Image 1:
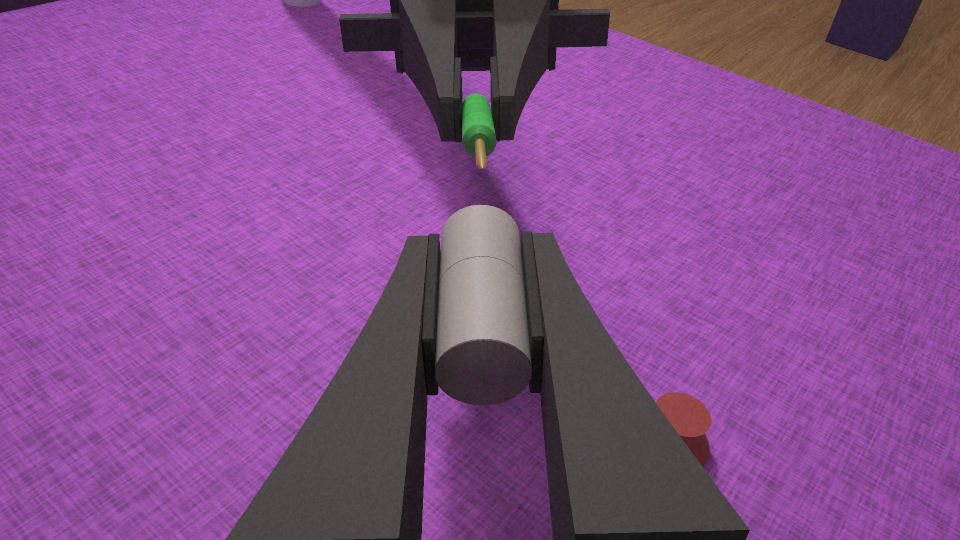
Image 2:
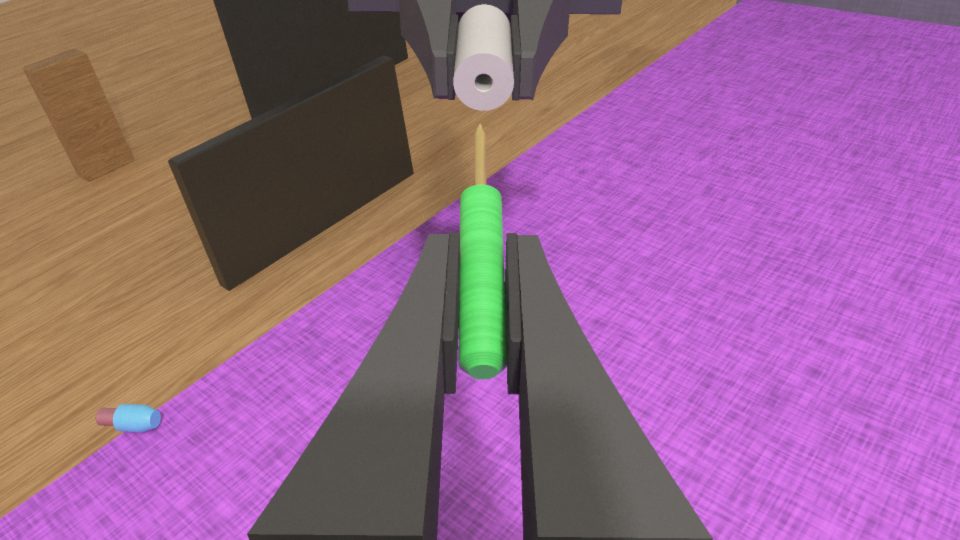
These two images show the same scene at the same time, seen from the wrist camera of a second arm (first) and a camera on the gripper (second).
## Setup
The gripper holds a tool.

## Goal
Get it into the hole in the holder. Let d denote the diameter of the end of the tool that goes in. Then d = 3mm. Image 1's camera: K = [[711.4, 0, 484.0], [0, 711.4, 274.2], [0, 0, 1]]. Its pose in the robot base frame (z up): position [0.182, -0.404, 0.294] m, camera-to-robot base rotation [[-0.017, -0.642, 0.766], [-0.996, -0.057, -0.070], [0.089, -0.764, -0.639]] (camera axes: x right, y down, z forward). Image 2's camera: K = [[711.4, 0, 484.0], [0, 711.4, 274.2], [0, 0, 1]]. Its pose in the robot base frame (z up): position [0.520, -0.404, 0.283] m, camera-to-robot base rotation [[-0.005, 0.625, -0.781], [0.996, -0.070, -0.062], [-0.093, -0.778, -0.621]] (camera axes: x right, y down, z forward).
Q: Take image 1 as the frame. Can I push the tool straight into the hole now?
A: Not yet. Tilt the tool's rear end 14.1 degrees nearer to the camera, pivoting on its leading end. Move the tool 0.9 mm to the left and 1.0 mm further from the camera. Then push it straight in.
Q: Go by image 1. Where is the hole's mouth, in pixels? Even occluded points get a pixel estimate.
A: (480, 237)
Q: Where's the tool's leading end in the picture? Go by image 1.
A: (482, 168)
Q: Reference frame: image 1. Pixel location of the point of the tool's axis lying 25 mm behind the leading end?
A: (479, 143)
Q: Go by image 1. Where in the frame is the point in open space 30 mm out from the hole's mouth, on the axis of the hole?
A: (478, 170)
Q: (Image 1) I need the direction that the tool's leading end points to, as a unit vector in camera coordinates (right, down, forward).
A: [0.03, 0.43, -0.90]
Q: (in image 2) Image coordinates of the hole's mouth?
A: (483, 82)
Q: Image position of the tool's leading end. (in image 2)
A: (479, 124)
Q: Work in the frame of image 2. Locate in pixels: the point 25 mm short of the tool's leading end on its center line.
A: (480, 191)
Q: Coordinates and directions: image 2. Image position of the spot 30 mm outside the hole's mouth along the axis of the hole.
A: (483, 129)
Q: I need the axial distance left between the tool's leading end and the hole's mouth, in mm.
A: 29.0
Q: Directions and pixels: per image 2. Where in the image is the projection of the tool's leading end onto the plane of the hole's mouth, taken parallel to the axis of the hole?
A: (480, 79)
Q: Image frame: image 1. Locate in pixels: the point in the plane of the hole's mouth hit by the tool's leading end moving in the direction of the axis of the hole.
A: (484, 233)
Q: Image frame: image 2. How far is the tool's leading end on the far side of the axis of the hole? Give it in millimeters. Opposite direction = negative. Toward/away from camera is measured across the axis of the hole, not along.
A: -1.0
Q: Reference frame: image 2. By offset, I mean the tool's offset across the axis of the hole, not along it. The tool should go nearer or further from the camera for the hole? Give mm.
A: Further, 1.0 mm.
